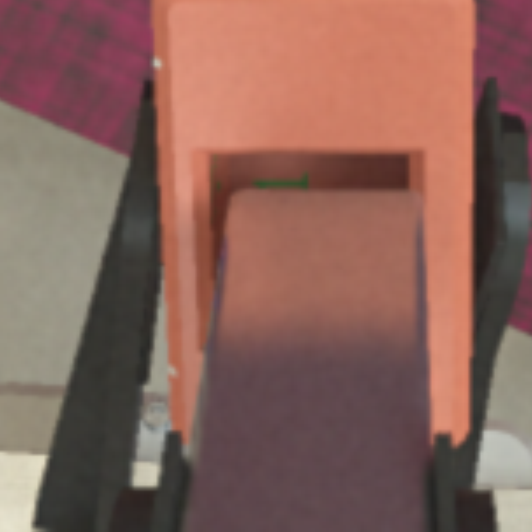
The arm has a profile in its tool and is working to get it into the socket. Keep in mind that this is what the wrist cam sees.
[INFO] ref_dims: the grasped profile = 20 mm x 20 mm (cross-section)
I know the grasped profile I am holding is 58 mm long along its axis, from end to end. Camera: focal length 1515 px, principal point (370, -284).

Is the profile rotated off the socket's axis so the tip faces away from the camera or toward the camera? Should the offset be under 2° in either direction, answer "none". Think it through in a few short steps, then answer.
Tip at (328, 273)
30 mm back along its center line: (314, 499)
If it were straight, that would be at (313, 484)
The difference has a component of 14.6 px away from the camera
At about 9.92 px/mm, that's 14.6 / 9.92 = 1.5 mm
Its rear end leans asin(1.5 / 30) = 3° that way, so its tip points toward the camera
=> toward
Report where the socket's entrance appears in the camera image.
(309, 251)
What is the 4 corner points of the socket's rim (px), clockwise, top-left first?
(206, 161), (409, 162), (409, 339), (212, 338)
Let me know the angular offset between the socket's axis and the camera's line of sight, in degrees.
34°
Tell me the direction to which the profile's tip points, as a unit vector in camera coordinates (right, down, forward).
[0.01, -0.29, 0.96]
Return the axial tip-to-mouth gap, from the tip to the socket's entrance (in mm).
2.2 mm
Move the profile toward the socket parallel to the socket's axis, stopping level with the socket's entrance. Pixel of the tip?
(328, 260)
